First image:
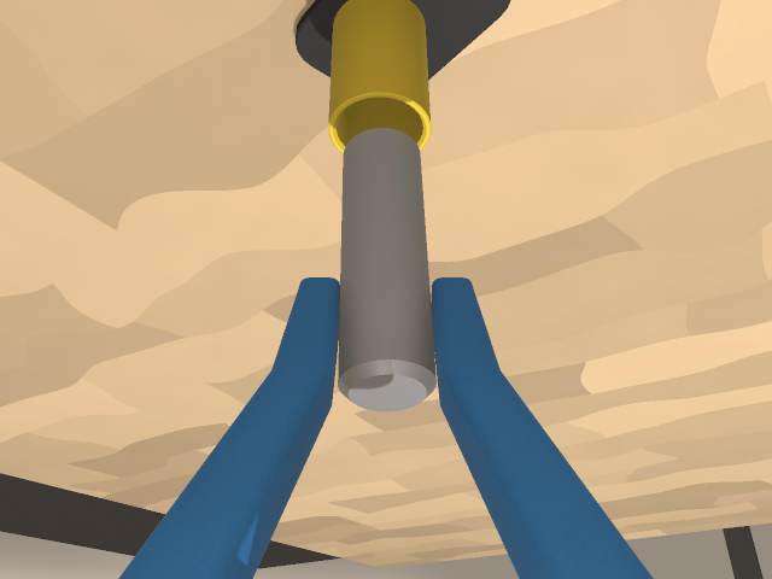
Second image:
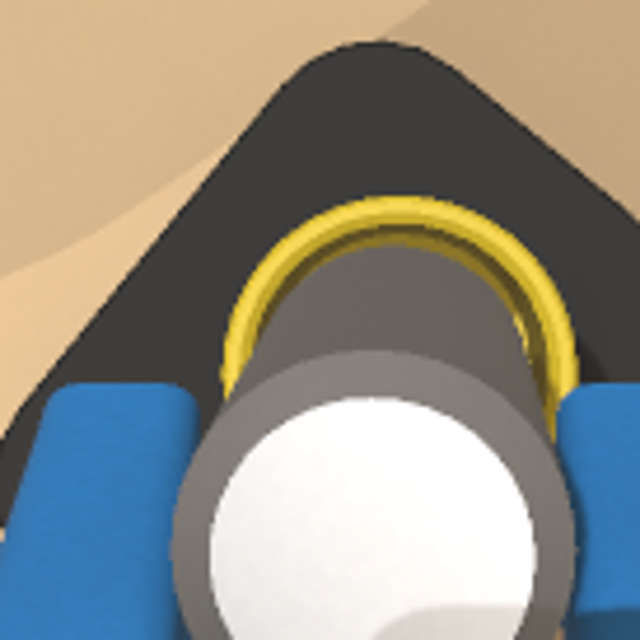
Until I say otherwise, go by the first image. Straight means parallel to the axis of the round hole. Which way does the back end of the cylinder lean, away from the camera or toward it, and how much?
Toward the camera, 6 degrees.
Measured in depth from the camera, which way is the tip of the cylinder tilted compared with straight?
Away from the camera
